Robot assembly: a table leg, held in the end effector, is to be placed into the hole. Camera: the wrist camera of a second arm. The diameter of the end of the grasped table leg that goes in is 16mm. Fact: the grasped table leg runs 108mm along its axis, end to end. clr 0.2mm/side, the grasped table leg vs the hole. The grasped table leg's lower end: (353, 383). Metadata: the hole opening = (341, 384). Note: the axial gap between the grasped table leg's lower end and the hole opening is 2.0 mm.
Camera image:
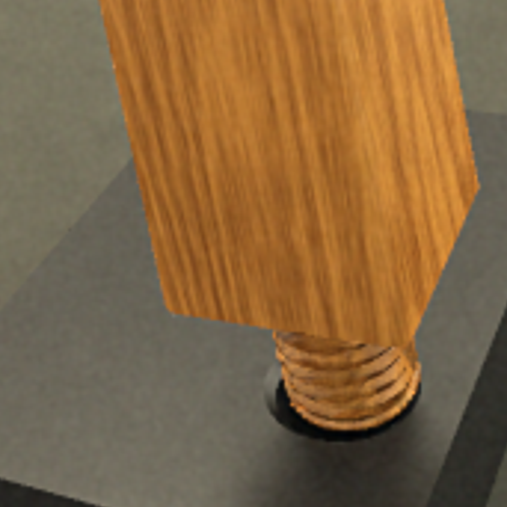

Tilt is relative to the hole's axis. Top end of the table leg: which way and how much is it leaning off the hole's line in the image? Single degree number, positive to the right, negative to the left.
-4°
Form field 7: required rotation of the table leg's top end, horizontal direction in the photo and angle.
Right, 4°
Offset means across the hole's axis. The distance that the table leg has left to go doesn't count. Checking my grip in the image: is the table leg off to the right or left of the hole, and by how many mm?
Right, 1 mm
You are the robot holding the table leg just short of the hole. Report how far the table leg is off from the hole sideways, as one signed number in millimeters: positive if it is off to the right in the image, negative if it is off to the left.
+1 mm
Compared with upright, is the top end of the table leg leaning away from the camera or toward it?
toward
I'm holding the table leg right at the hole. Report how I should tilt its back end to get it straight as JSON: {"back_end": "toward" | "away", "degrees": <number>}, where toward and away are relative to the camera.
{"back_end": "away", "degrees": 2}
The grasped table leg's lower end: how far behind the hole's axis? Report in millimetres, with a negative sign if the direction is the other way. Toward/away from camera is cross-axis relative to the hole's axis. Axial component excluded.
-2
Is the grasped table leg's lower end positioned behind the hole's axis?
No
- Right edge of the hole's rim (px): (410, 378)
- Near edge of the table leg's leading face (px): (358, 429)
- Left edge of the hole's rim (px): (274, 390)
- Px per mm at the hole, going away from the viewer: 5.8
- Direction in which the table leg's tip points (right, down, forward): [0.19, 0.76, 0.62]
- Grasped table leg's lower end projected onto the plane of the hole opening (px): (354, 395)
